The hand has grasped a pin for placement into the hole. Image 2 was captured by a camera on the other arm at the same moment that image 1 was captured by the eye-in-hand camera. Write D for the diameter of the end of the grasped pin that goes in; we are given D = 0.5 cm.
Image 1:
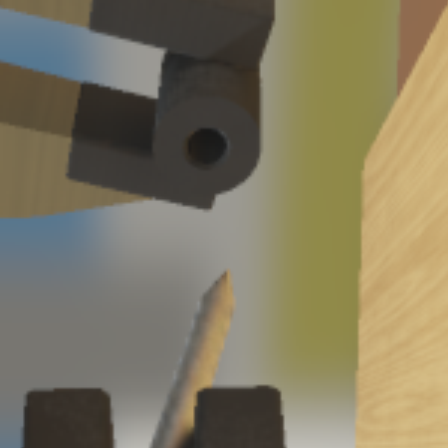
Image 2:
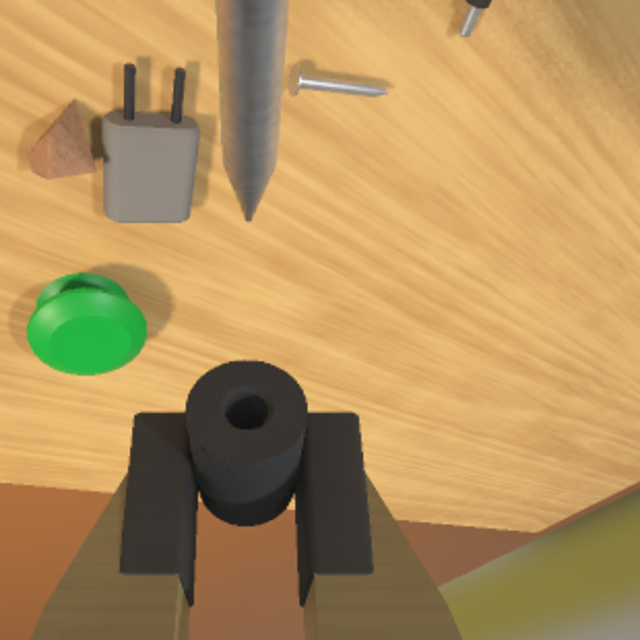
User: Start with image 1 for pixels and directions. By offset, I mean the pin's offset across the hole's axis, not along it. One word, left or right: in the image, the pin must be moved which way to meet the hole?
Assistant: left

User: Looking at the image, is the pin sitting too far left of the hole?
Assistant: No

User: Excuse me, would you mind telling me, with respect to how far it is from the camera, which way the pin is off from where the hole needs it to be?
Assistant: Too far from the camera

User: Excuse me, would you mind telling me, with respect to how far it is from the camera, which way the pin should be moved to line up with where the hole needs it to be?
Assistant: Nearer the camera

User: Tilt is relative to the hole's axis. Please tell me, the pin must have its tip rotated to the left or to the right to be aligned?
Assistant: To the left.

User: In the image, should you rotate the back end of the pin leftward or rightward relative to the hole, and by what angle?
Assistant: Rightward, 11°

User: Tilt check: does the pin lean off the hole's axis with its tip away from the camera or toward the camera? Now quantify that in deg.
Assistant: Away, 2°
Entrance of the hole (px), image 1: [206, 148]
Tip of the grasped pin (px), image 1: [228, 271]
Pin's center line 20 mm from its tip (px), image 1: [196, 368]
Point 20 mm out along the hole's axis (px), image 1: [203, 229]
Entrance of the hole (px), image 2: [246, 408]
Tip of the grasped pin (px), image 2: [248, 219]
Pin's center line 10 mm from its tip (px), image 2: [250, 133]
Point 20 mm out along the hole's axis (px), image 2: [247, 305]
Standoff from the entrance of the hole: 27.9 mm
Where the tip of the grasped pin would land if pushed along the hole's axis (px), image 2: [247, 385]
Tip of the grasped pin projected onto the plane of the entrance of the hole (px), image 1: [230, 155]

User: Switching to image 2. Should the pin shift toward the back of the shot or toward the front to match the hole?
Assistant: Toward the front

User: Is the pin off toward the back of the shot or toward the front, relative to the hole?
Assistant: Toward the back
